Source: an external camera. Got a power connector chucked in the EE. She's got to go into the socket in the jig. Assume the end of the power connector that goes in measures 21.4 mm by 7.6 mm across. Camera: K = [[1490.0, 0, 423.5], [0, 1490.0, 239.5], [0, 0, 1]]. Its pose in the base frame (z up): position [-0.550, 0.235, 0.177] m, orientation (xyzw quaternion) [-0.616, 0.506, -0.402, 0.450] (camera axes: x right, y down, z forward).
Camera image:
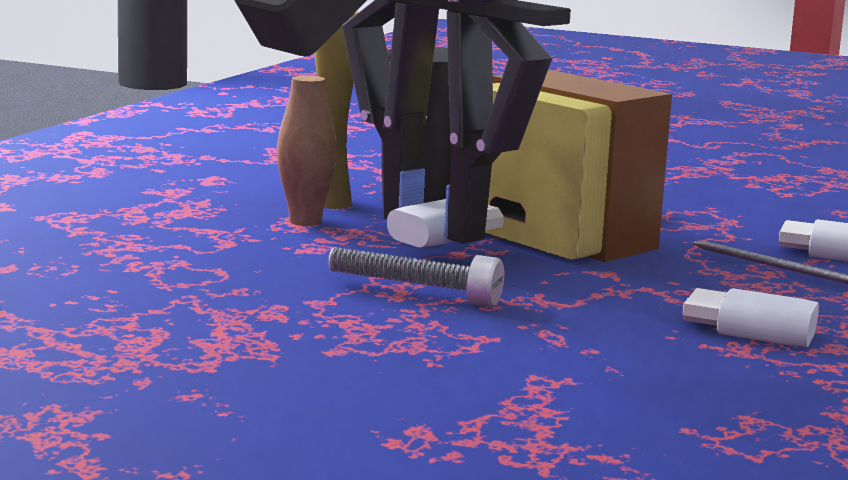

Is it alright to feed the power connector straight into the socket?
Yes. It's lined up and straight, so push it straight in.

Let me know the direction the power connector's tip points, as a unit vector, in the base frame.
[0.79, -0.61, 0.00]

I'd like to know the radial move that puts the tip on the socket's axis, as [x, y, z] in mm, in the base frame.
[0.0, 0.0, 0.0]

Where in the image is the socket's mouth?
(507, 208)

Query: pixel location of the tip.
(486, 212)

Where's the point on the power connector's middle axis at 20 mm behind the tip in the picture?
(452, 219)

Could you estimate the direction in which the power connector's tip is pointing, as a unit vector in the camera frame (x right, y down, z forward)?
[0.73, -0.15, 0.66]

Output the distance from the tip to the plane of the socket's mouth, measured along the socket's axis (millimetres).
13.1 mm

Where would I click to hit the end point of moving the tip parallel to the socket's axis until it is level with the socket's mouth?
(507, 208)

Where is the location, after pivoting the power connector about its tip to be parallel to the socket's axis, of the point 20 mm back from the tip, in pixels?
(452, 219)
